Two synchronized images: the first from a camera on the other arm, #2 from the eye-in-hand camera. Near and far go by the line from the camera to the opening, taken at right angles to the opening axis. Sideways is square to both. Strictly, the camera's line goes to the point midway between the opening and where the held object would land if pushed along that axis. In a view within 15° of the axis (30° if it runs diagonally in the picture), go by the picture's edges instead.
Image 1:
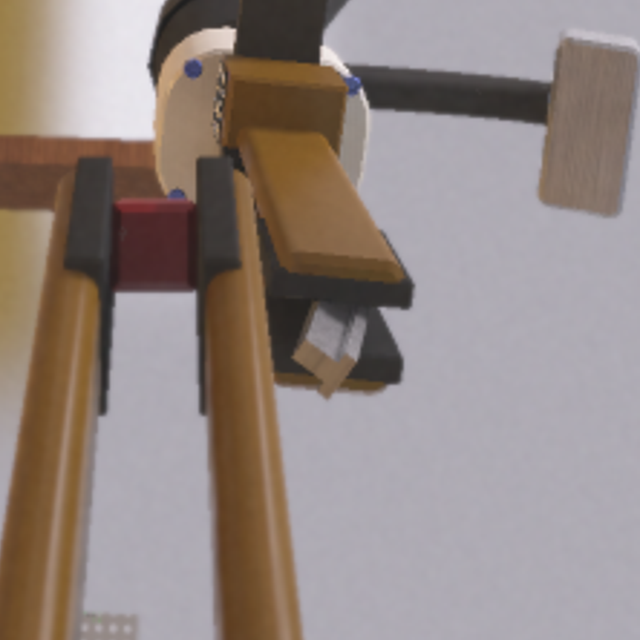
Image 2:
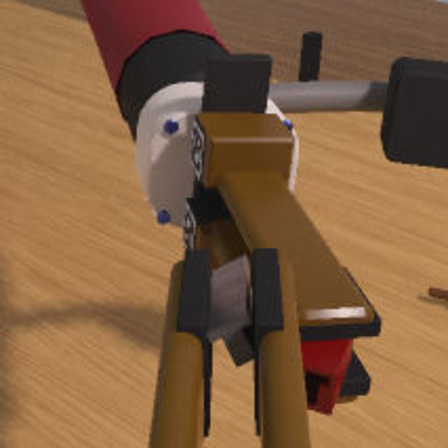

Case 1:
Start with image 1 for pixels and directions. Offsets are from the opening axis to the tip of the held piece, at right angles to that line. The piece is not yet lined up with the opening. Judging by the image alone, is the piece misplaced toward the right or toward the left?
Toward the right
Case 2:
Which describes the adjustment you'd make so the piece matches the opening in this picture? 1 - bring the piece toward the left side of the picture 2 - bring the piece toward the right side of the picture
1
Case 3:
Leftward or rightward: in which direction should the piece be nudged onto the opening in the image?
Leftward
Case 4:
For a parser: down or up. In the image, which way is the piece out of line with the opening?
down
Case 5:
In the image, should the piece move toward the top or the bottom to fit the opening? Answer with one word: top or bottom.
top
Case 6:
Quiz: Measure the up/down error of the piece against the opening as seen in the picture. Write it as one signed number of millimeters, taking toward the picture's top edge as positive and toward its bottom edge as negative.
-18.6 mm
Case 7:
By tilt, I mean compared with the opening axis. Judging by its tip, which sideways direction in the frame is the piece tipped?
Left
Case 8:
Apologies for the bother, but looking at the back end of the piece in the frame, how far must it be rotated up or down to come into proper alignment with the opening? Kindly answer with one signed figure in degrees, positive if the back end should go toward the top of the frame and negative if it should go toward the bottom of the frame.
-15.8°
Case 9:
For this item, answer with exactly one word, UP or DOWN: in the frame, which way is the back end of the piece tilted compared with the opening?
UP
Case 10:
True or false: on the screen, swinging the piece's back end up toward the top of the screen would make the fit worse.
True
